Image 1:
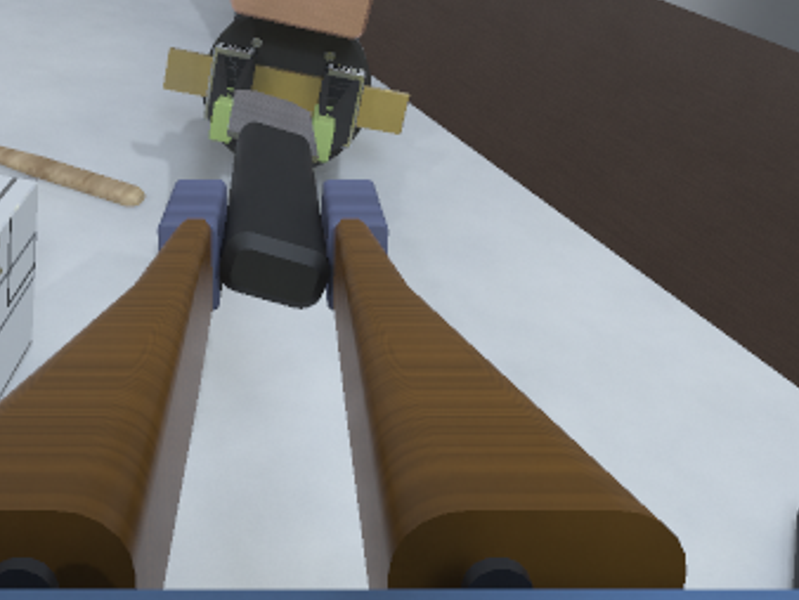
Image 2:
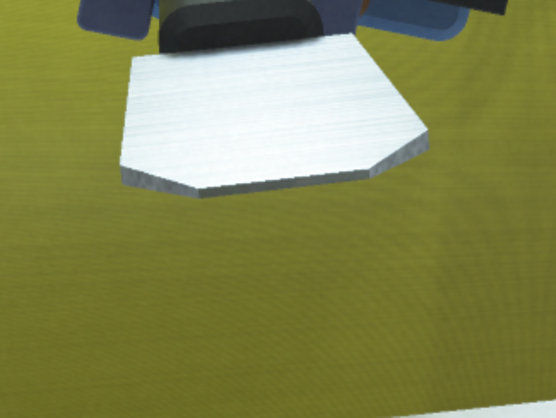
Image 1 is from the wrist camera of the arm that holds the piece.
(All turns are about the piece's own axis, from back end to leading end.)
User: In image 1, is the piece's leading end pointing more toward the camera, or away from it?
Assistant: Away
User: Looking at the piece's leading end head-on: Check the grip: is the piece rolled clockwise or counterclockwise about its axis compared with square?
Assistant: Counterclockwise
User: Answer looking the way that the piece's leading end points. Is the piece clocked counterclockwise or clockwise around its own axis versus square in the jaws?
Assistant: Clockwise
